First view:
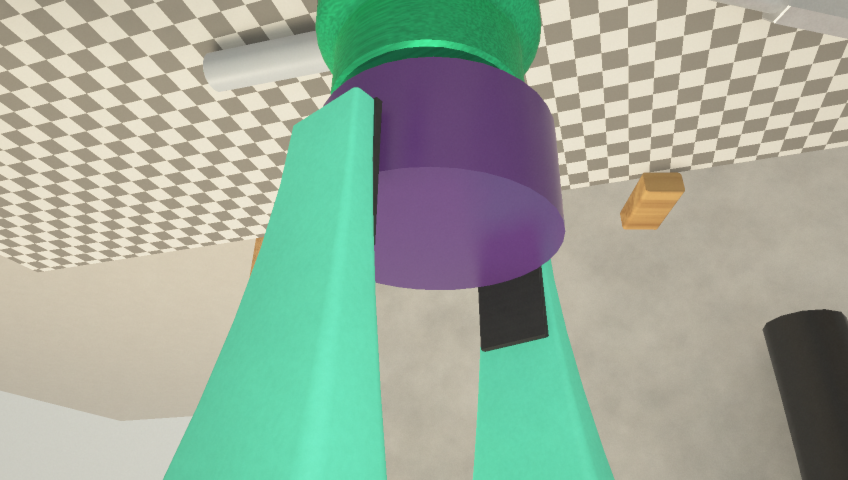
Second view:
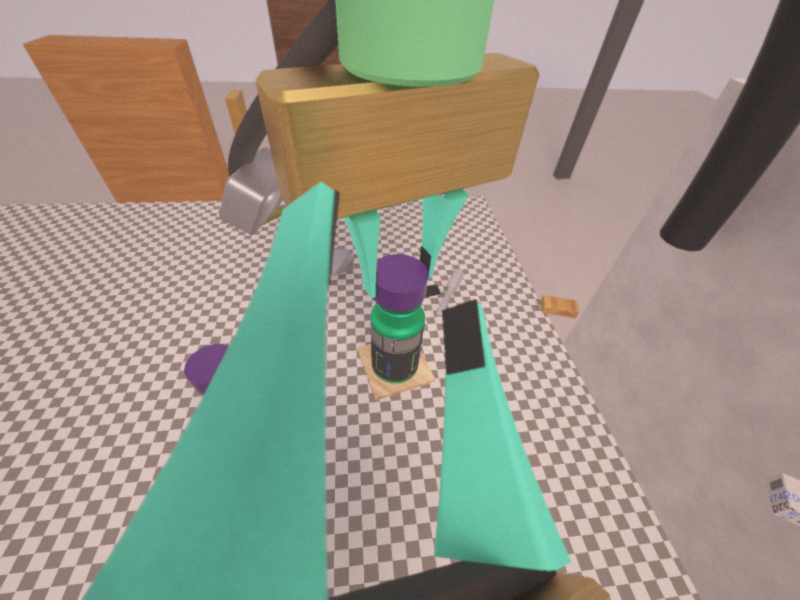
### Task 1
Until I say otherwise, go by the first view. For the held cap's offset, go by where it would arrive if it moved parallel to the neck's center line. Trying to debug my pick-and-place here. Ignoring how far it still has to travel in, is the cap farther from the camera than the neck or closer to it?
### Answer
Closer
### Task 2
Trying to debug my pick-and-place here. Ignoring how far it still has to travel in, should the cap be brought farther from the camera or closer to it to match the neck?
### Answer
Farther
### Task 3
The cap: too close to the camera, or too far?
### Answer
Too close
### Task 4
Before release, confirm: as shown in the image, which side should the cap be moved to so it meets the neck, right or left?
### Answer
Left
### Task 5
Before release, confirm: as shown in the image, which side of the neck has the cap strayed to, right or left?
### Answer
Right
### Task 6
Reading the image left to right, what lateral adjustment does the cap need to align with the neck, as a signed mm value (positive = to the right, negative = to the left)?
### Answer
-1 mm
